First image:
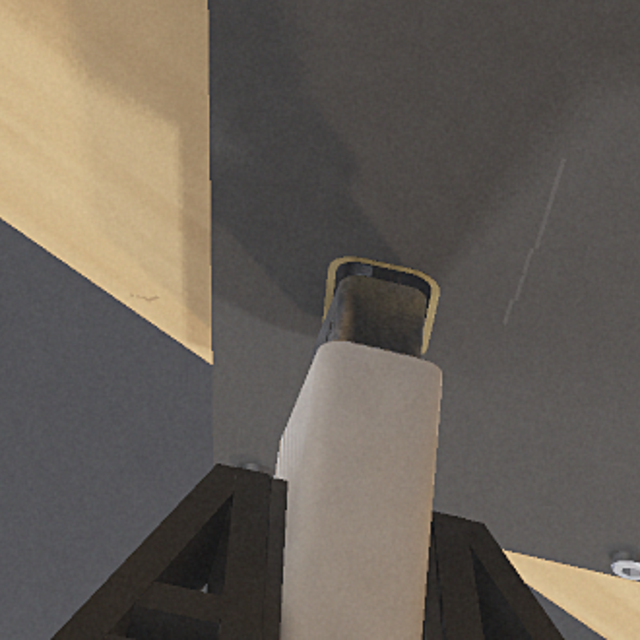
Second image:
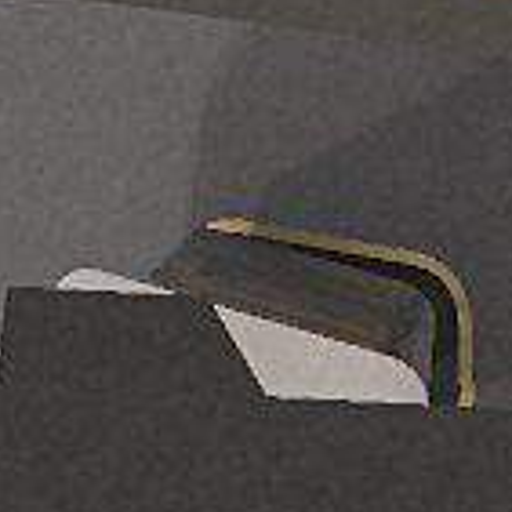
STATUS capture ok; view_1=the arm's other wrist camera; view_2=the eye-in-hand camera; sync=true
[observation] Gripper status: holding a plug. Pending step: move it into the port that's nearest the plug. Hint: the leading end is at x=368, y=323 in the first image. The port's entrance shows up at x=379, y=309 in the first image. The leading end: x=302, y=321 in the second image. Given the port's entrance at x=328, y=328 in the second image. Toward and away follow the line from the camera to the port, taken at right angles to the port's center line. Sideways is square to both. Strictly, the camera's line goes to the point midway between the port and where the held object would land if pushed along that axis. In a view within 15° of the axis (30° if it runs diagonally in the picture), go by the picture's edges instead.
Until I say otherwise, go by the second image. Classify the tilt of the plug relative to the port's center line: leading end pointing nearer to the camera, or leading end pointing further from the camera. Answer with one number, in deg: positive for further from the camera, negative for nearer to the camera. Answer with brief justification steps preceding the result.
If it were straight, the plug would be seen about 36° from end-on
It's seen about 35° from end-on
Its tail end leans 36 - 35 = 1° nearer to the camera, so its leading end points further from the camera
Answer: 1
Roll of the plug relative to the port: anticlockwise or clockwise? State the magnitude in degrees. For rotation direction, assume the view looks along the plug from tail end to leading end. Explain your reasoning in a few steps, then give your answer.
Across its leading end, its midline runs from x=177, y=284 to x=432, y=359
Matched to the port, that would run from x=177, y=303 to x=433, y=340
So it's rolled about 9° clockwise
Answer: 9° clockwise
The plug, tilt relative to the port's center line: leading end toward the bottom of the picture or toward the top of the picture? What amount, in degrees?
8° up
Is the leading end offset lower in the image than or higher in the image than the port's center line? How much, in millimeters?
1.0 mm higher
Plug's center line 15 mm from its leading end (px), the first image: x=351, y=467
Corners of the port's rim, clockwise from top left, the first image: x=337, y=256, x=434, y=278, x=417, y=357, x=328, y=337
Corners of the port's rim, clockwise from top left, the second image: x=200, y=224, x=457, y=272, x=462, y=437, x=206, y=380
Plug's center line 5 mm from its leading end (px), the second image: x=266, y=367
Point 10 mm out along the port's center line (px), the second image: x=233, y=400
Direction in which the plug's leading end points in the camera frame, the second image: [0.47, -0.25, 0.85]
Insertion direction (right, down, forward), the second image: [0.58, -0.15, 0.80]
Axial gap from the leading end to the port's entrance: 1.2 mm
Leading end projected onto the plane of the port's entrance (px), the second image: x=313, y=313
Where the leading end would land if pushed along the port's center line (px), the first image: x=371, y=312
